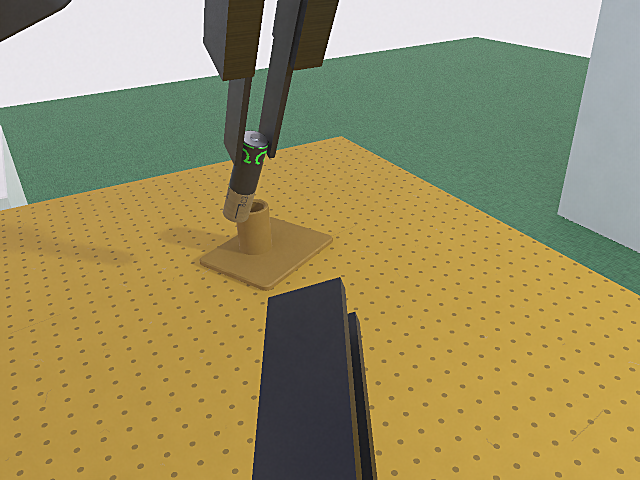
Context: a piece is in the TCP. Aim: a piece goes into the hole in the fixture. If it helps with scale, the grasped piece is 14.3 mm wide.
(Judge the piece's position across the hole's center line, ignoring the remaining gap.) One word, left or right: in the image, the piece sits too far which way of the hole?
left
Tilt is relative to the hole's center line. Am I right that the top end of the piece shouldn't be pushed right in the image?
Yes
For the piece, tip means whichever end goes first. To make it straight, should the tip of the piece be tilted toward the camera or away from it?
The tip should be tilted 16.3° toward the camera.
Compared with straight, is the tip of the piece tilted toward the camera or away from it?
The tip is tilted 16.3° away from the camera.
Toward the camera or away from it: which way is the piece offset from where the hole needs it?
Toward
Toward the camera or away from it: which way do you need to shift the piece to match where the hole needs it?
Away
